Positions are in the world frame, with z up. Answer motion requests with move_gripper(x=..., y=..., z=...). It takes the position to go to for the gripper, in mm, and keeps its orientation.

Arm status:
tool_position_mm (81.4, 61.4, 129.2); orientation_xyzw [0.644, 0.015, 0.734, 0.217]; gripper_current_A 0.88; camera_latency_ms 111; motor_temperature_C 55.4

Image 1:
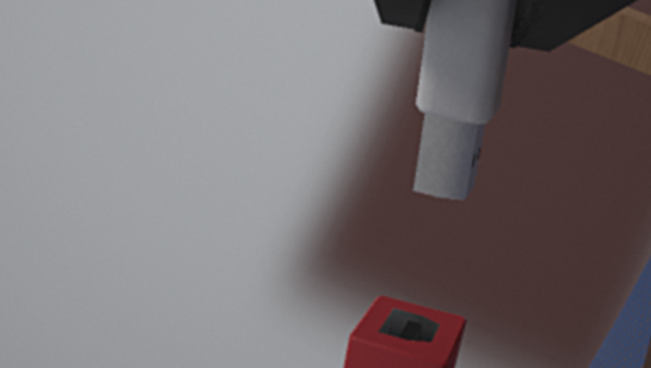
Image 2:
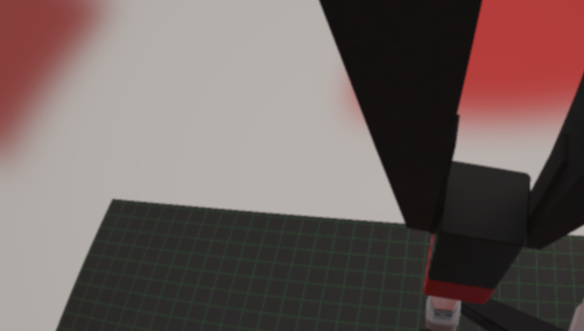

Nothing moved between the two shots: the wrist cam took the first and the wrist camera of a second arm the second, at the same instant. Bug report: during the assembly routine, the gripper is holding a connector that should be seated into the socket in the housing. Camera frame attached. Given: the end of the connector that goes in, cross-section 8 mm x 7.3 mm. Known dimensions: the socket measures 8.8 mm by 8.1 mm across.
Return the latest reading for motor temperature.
55.4 C
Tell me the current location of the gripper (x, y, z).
(81.4, 61.4, 129.2)
